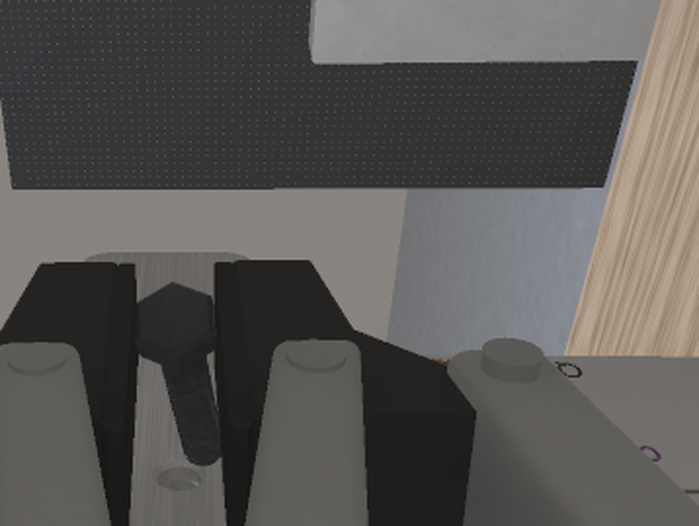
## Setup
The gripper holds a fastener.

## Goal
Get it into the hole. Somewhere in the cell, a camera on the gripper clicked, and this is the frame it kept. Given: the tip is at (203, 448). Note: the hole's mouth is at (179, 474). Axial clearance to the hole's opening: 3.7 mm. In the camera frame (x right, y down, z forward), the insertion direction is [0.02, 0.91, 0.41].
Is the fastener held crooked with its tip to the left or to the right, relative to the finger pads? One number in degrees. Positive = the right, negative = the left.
7

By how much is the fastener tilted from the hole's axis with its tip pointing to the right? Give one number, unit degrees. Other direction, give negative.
6

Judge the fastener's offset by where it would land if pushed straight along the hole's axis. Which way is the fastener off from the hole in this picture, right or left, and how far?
Right, 3 mm

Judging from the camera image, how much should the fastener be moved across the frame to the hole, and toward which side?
3 mm toward the left

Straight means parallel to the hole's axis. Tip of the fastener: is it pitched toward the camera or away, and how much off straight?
Away, 31°

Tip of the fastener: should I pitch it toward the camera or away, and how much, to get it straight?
Toward, 31°

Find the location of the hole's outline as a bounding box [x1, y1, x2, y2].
[158, 461, 200, 486]

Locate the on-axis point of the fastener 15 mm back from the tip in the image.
(189, 388)

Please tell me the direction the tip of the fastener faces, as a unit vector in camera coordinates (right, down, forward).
[0.14, 0.57, 0.81]

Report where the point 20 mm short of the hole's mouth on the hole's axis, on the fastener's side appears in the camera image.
(178, 328)

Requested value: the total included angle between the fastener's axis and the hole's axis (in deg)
31°

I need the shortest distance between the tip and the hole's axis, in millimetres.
3 mm
